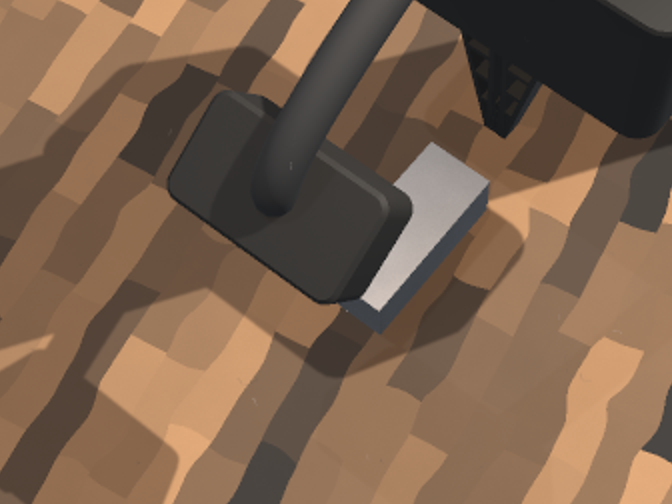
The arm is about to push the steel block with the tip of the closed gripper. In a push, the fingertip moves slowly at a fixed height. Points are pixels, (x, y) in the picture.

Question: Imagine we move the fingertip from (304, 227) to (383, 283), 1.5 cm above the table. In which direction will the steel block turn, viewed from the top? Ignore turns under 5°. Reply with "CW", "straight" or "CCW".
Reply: CCW
